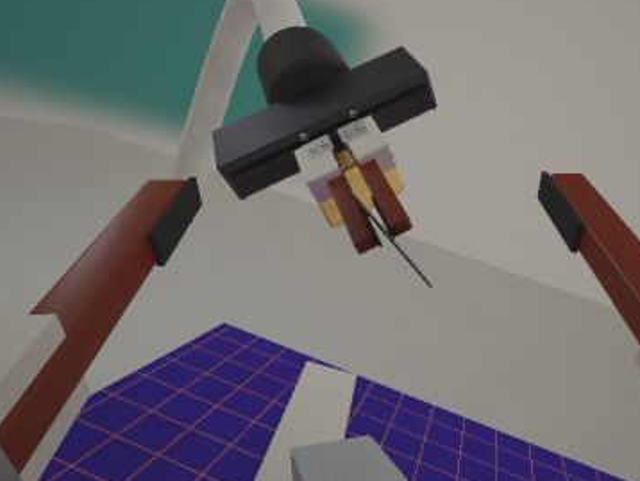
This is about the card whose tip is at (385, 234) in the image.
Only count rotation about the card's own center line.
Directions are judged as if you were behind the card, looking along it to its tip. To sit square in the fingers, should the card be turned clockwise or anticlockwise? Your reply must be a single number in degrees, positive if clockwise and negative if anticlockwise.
-14
